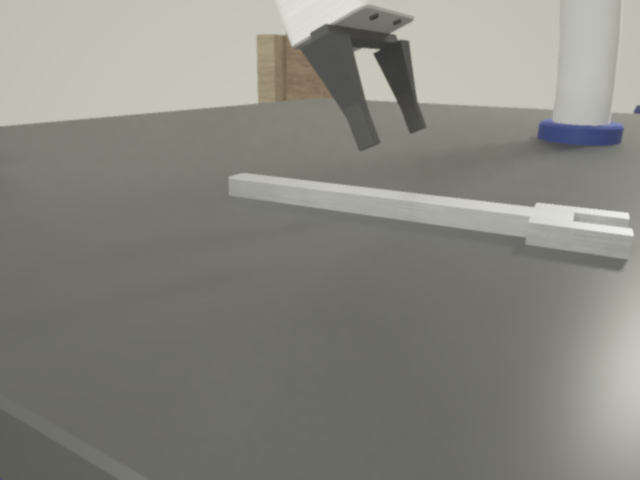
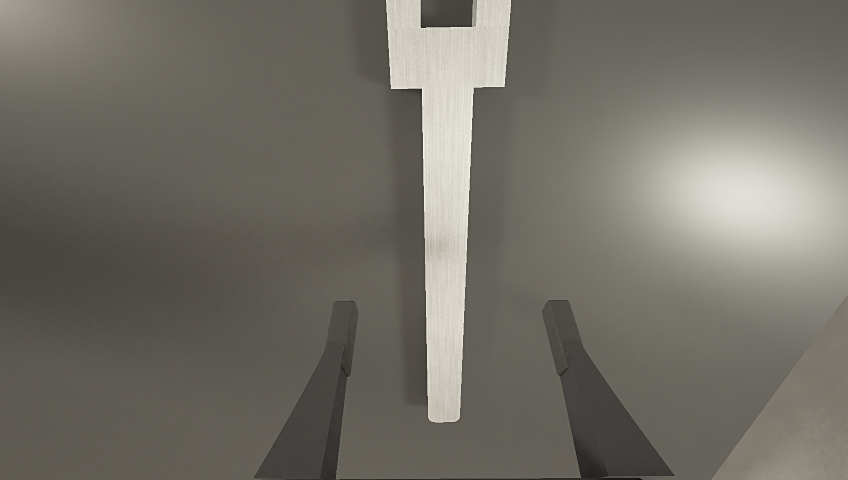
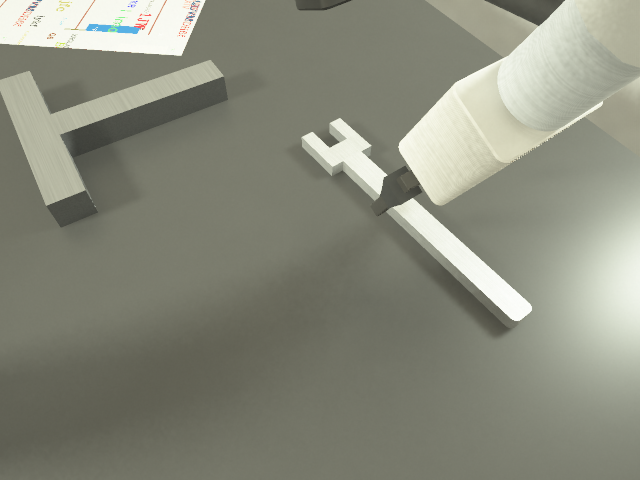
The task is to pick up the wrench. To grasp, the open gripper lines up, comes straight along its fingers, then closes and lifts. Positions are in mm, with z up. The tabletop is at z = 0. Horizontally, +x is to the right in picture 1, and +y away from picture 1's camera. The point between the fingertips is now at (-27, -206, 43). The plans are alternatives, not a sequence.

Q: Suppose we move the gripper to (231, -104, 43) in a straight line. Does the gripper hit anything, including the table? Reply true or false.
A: false

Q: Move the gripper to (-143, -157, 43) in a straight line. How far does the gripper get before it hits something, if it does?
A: All the way

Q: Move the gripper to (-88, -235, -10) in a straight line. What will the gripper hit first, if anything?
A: The wrench

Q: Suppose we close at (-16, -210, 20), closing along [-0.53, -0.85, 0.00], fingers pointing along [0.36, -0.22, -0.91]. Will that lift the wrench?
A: No

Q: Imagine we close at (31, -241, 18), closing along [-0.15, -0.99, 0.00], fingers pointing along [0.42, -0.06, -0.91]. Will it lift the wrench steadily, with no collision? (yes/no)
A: no

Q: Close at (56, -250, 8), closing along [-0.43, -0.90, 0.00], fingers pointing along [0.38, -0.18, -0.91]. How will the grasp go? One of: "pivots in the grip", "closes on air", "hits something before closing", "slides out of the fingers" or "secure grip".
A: pivots in the grip
